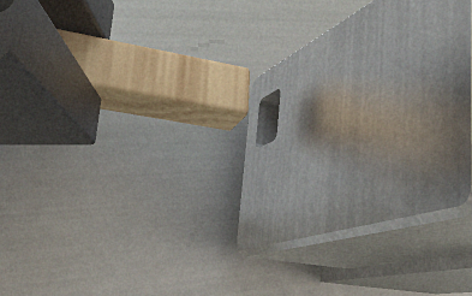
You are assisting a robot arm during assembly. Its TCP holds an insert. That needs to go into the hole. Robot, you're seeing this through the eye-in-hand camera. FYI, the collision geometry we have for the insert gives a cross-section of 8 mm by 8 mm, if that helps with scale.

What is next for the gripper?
Roll the insert 7° clockwise, as seen from its back end. Move the insert 2.0 mm toward the bottom of the picture and 2.3 mm further from the camera. Then push it straight in.
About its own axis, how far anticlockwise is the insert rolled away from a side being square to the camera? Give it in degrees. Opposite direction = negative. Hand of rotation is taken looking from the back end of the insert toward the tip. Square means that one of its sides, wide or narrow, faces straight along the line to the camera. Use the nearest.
+25
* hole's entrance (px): x=267, y=118
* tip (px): x=240, y=100
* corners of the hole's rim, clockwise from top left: x=259, y=99, x=281, y=87, x=276, y=139, x=255, y=149
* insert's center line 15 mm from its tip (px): x=143, y=81
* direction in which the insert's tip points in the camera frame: [0.90, 0.19, 0.40]
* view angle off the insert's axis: 72°
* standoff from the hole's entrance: 5.9 mm
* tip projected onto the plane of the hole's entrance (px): x=275, y=107
